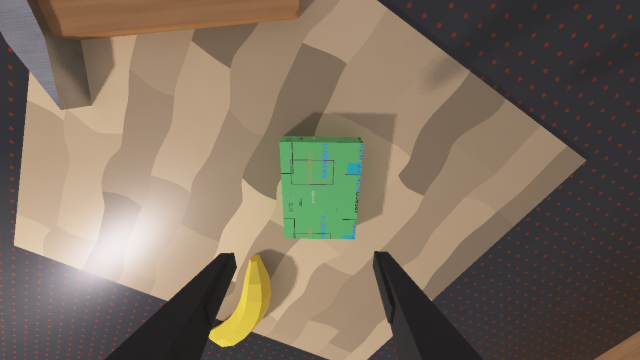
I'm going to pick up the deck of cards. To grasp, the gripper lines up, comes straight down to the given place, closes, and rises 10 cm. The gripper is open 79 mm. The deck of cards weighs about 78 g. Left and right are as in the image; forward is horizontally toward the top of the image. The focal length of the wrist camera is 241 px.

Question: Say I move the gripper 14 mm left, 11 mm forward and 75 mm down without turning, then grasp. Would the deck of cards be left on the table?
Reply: Yes.

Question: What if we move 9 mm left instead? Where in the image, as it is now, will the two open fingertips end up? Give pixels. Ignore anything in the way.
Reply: (220, 259) and (357, 258)
